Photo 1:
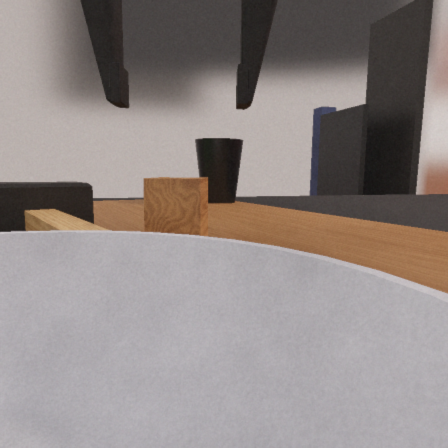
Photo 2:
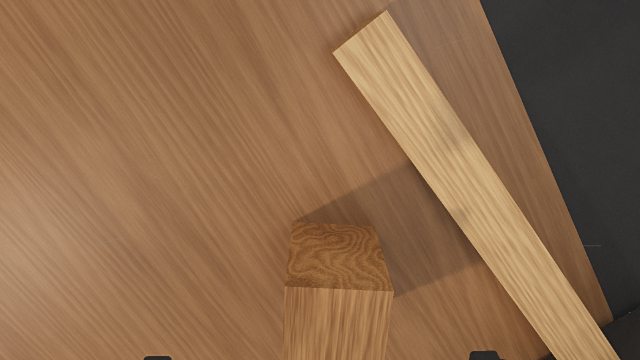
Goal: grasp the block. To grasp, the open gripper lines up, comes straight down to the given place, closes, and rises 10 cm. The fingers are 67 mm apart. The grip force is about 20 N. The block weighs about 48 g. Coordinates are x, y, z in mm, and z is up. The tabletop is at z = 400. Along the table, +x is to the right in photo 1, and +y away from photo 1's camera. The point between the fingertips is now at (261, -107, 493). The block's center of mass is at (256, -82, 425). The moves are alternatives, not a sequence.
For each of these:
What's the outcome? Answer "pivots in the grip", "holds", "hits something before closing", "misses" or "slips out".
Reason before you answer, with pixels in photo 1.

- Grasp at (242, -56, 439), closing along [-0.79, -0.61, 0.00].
Open fingertips: (122, 192) and (201, 190)
Their height above the table: 39 mm
Way in: clear.
The fingers overlap it by 11 mm from their tips.
They meet a corner or a slope.
That's too steep for friction to hold.
Answer: slips out

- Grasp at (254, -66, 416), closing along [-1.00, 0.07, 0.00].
Open fingertips: (135, 221) and (223, 223)
Their height above the table: 16 mm
Way in: clear.
The fingers overlap it by 33 mm from their tips.
Width at the pads: 36 mm
Once gripped, the pads press on it head-on.
Weight: about 48 g
Center of mass: (178, 213), 18 mm horizontally from the middle of where it's gripped
The pads can hold that.
Answer: holds

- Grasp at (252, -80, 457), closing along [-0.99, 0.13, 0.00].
Open fingertips: (126, 167) and (220, 167)
Their height above the table: 57 mm
Way in: clear.
Between the pads: nothing. They close 7 mm short of it.
Answer: misses

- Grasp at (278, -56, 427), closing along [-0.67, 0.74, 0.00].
Open fingertips: (185, 204) and (242, 211)
Their height above the table: 27 mm
Way in: clear.
The fingers overlap it by 23 mm from their tips.
They meet a corner or a slope.
That's too steep for friction to hold.
Answer: slips out

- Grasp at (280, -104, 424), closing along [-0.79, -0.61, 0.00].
Open fingertips: (165, 224) and (250, 216)
Their height above the table: 24 mm
Way in: clear.
The fingers overlap it by 26 mm from their tips.
They meet a corner or a slope.
That's too steep for friction to hold.
Answer: slips out
